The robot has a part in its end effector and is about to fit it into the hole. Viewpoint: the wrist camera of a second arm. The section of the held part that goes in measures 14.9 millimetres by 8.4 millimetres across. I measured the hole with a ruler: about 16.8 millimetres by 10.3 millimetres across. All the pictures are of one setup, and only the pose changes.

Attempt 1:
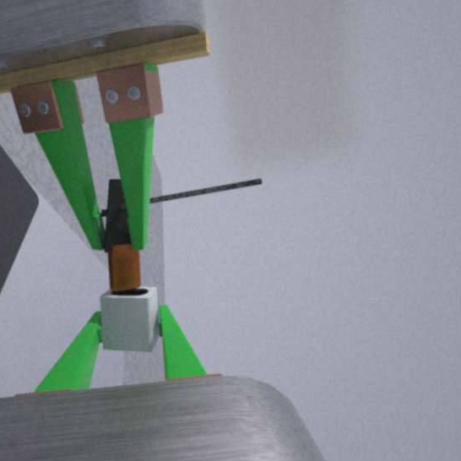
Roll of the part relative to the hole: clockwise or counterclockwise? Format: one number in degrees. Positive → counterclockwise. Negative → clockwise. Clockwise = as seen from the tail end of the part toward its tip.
+27

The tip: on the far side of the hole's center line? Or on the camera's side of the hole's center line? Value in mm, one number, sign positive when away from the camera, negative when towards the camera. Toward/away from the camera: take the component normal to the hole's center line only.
+0.6

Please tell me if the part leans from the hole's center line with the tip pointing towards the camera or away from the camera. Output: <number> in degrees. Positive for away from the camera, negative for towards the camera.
0

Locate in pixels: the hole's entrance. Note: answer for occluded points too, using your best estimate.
(129, 291)

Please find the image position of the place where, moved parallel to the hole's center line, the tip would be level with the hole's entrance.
(125, 291)

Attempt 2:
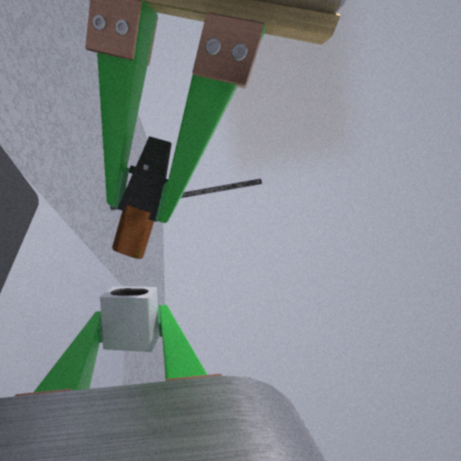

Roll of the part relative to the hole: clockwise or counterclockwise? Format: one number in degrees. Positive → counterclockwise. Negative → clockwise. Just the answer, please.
0

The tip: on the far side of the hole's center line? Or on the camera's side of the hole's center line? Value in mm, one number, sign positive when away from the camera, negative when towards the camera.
-8.4

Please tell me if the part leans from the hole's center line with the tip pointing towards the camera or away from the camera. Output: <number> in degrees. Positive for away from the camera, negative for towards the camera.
+8

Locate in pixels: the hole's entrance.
(129, 291)

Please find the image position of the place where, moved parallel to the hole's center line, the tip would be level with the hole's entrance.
(129, 297)

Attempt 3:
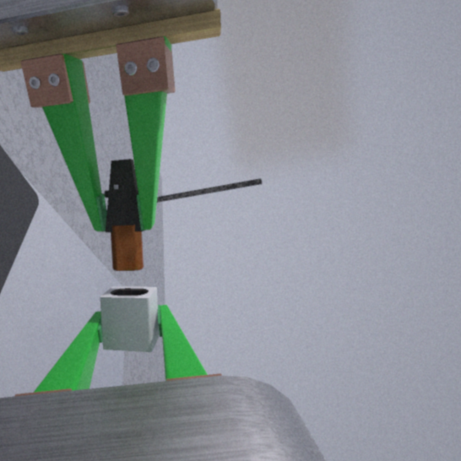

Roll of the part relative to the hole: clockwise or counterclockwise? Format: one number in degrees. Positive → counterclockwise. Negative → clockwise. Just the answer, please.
0

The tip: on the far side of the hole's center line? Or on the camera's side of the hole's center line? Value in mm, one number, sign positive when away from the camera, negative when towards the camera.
0.0

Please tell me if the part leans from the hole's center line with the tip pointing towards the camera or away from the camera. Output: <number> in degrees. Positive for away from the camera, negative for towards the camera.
0

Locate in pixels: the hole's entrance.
(129, 291)

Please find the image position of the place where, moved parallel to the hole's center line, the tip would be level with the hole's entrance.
(129, 291)

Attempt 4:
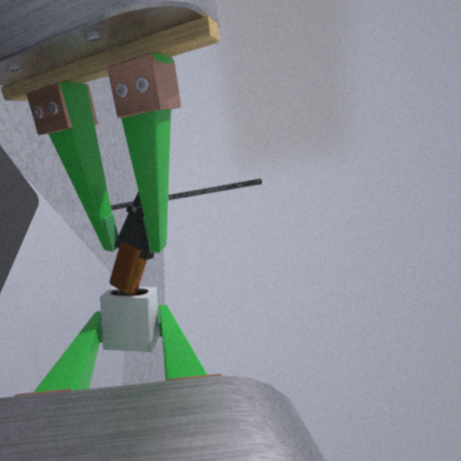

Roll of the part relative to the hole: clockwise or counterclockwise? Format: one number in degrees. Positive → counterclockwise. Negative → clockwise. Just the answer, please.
-15

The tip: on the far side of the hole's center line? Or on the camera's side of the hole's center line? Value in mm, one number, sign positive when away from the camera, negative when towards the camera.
-0.8

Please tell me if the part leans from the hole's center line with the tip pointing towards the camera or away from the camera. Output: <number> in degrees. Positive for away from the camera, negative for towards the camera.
+8

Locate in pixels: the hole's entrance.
(129, 291)

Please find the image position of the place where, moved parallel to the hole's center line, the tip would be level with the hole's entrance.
(123, 292)

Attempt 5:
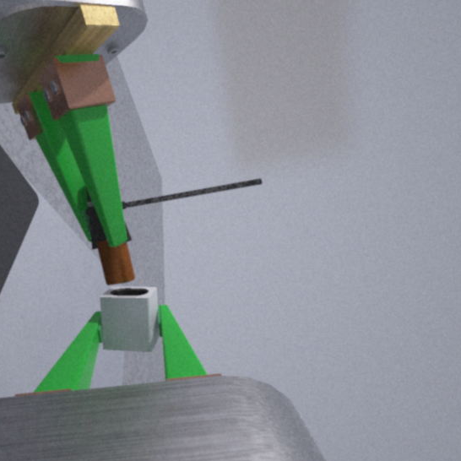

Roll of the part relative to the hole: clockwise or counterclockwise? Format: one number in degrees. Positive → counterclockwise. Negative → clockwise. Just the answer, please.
-10

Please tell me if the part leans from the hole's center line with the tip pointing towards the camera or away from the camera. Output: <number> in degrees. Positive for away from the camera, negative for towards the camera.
-3

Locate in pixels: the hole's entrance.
(129, 291)

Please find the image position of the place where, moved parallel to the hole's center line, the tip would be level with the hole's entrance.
(121, 292)
